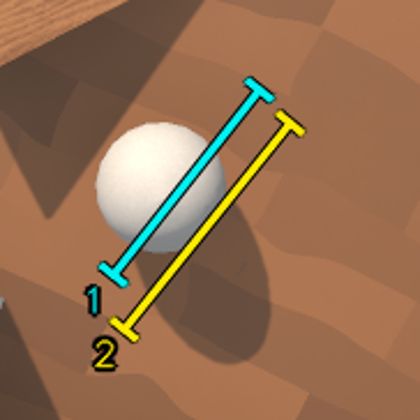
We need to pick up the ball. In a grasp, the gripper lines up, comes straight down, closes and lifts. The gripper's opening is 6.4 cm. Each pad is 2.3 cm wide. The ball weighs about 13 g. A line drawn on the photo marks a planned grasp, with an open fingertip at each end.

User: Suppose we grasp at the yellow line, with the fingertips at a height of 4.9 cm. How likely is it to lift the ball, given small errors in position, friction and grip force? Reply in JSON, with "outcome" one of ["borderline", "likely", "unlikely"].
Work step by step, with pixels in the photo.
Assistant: Open fingertips: [124, 329] and [290, 123]
Way in: clear.
Between the pads: nothing. They close 1.5 cm short of it.
Answer: {"outcome": "unlikely"}
